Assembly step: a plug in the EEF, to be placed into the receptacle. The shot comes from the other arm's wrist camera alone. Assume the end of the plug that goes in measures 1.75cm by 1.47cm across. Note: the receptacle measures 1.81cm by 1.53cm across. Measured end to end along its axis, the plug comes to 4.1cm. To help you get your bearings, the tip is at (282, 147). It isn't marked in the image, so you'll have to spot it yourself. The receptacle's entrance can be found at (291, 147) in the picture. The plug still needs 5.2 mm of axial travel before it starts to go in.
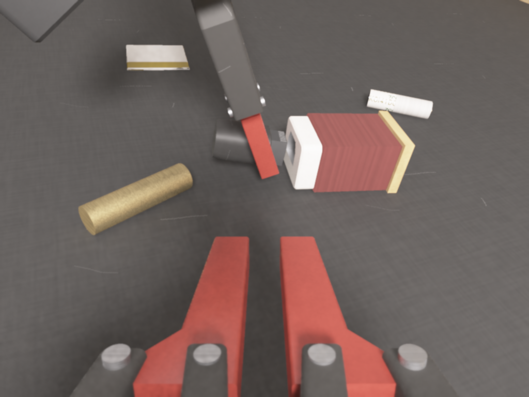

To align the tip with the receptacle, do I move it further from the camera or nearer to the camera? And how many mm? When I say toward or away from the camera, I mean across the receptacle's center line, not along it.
Unclear from this view: probably between 4.0 mm nearer and 6.0 mm further. A closer look or another angle would help.
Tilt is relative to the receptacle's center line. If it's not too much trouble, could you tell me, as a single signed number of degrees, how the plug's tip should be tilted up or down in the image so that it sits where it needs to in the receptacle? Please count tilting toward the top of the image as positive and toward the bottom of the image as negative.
+8°
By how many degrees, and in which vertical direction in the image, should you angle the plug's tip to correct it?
8° up
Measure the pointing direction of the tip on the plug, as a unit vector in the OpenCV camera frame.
[0.97, 0.11, 0.21]
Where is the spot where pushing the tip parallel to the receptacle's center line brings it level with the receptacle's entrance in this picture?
(291, 147)
